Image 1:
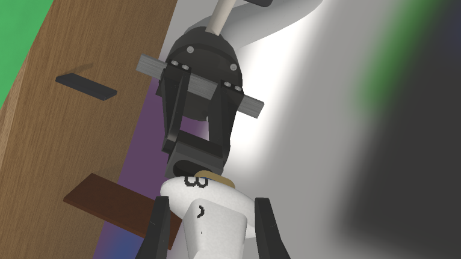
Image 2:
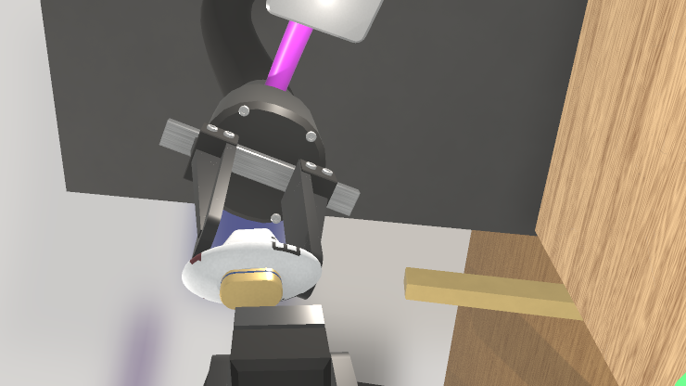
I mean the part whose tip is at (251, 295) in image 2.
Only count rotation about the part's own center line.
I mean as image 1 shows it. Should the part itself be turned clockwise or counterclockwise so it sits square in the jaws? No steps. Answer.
counterclockwise
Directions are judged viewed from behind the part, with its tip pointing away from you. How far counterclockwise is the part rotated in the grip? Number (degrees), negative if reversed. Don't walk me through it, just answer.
-25
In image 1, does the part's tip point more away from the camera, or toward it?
away
